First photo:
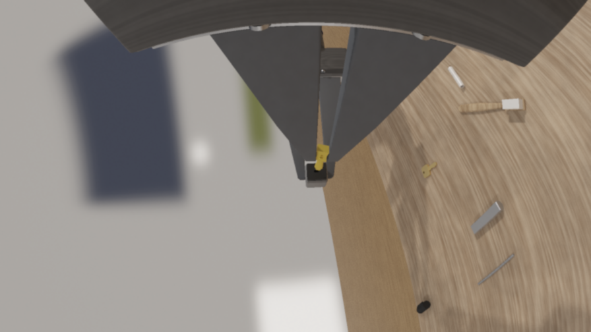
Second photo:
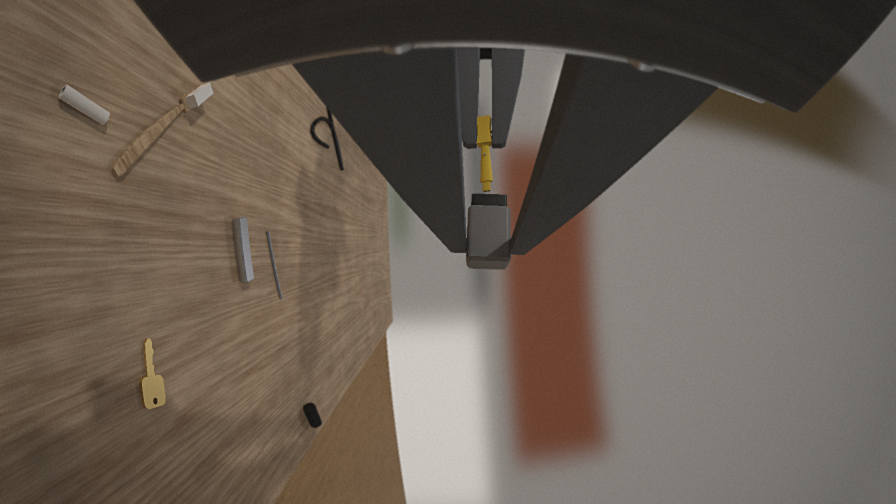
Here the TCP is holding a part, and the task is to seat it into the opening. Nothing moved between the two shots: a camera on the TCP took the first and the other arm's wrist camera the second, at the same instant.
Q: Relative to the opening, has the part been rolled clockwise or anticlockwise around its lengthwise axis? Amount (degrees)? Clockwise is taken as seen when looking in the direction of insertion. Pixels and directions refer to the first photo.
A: Hard to tell from this view: probably between 20° clockwise and 30° anticlockwise. I'd look again from closer, or from another side.
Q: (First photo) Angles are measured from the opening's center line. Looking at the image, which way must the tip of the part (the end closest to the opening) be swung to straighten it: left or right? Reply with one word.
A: right
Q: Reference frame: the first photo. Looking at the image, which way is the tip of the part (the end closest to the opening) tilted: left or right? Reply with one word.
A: left
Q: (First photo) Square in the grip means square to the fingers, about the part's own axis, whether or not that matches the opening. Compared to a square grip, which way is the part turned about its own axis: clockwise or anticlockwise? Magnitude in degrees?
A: Can't tell exactly from this view: somewhere between 24° clockwise and 26° anticlockwise. A closer look or another angle would help.
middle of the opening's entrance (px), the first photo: [316, 171]
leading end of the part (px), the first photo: [318, 169]
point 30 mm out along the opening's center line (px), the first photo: [317, 161]
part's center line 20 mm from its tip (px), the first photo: [319, 161]
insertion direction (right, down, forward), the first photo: [0.04, 0.25, 0.97]
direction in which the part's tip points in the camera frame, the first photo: [0.00, 0.28, 0.96]
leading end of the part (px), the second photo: [486, 191]
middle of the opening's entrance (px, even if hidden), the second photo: [488, 200]
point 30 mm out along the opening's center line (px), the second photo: [489, 151]
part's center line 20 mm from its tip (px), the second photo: [485, 158]
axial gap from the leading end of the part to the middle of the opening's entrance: 0.51 cm
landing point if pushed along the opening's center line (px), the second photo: [486, 199]
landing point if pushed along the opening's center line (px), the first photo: [317, 170]
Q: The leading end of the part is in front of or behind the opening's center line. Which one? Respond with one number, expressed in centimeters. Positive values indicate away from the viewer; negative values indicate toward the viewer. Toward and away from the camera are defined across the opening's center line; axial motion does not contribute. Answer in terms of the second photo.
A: -0.04
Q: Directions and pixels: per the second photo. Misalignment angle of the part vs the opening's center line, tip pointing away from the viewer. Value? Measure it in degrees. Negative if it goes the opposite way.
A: 2
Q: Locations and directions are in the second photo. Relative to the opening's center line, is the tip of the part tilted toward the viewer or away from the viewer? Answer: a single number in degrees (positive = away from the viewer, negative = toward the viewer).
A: 2
